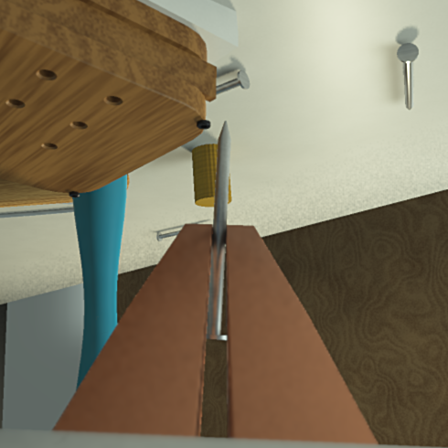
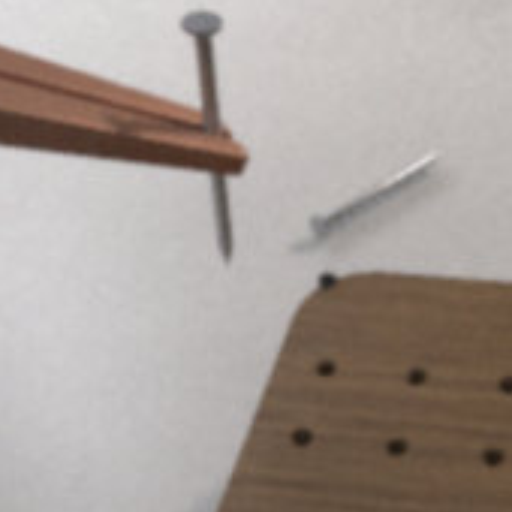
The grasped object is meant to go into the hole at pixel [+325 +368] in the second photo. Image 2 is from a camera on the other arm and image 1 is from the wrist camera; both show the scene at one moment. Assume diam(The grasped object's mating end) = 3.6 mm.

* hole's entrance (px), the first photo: (113, 100)
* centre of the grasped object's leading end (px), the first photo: (225, 121)
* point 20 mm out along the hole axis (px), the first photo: (107, 163)
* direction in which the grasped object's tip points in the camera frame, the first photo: [0.06, -0.97, 0.25]
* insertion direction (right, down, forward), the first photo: [0.02, -0.93, 0.37]
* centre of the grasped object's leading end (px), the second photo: (227, 265)
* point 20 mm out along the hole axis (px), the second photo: (311, 300)
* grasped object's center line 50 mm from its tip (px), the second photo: (205, 58)
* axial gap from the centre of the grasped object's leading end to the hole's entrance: 10.4 mm
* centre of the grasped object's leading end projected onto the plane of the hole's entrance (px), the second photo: (237, 299)
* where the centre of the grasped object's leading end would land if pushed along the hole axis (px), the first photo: (225, 87)
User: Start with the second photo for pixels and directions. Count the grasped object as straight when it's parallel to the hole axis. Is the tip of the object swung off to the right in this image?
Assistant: No.
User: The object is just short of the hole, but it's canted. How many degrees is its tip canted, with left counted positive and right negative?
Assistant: +8°
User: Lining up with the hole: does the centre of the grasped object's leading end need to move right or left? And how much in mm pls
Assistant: right, 16.2 mm
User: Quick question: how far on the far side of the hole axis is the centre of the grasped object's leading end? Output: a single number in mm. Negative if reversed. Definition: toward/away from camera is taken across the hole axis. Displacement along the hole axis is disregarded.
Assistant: 29.6
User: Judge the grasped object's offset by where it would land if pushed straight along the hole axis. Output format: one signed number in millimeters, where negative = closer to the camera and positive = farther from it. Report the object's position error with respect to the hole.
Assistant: 29.6
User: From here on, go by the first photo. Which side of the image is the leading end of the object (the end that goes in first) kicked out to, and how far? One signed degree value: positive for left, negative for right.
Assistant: -2°
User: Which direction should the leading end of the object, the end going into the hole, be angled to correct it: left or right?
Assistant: left
